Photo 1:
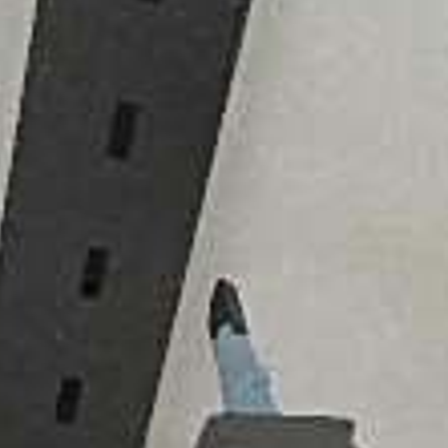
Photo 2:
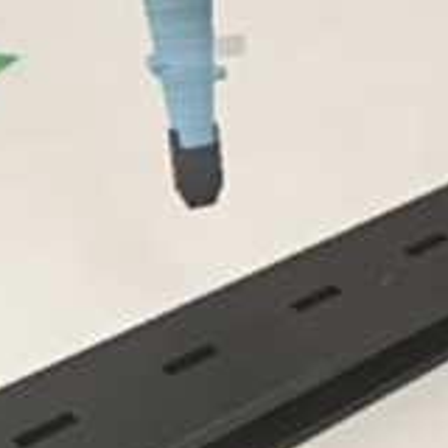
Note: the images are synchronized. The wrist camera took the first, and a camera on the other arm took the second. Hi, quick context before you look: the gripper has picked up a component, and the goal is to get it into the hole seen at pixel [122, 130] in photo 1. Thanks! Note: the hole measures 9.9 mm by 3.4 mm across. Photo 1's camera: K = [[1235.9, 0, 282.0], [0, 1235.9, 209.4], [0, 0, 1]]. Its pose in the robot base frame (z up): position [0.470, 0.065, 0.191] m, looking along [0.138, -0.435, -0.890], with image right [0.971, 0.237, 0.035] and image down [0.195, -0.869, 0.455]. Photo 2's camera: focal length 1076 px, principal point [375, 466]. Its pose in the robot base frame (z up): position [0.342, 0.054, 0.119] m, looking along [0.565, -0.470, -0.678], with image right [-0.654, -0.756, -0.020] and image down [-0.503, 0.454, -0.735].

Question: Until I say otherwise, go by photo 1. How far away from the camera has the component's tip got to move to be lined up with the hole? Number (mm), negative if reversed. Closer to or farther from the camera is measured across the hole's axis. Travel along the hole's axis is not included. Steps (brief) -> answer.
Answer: Photo 1: tip at [217, 291], hole at [122, 130]
Photo 2: tip at [202, 207], hole at [190, 359]
Let g be the gap along the axis, d the offset away from photo 1's camera, and s the offset to the right in photo 1
s ≈ 17.1 mm
In photo 1 it looks 21.2 mm out along the axis: 0.41 g + 0.91 d - 0.1 s = 21.2
In photo 2 it looks 25.5 mm out along the axis: 0.81 g + 0.33 d + 0.49 s = 25.5
Solving: g = 13.3 mm, d = 19.2 mm
Answer: -19.2
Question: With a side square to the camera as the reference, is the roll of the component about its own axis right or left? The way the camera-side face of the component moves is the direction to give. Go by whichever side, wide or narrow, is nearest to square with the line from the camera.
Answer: right
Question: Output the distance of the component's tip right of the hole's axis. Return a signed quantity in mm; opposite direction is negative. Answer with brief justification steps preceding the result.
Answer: Tip at [217, 291], hole at [122, 130]
Gap along the axis ≈ 13.4 mm
Pushed straight in, it lands at [218, 249]
Its miss has a component of 107.2 px right
Scale that way ≈ 6.28 px/mm
Offset = 107.2 / 6.28 = 17.1 mm
Answer: +17.1
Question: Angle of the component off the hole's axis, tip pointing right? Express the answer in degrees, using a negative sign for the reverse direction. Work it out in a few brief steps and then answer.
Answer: Tip at [217, 291]
30 mm back along its center line: [255, 439]
If it were straight, that would be at [214, 407]
The difference has a component of 45.6 px right
At about 7.43 px/mm, that's 45.6 / 7.43 = 6.1 mm
Its back end leans asin(6.1 / 30) = 12° that way, so its tip points left
Answer: -12
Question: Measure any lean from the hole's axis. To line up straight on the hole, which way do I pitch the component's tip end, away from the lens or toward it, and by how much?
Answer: Away from the lens, 11°
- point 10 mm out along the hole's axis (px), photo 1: [117, 157]
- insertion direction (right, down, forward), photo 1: [-0.04, -0.45, 0.89]
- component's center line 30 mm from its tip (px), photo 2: [180, 18]
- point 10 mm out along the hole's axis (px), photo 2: [181, 308]
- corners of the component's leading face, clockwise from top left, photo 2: [187, 209], [212, 203], [216, 204], [191, 210]
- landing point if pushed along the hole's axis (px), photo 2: [211, 273]
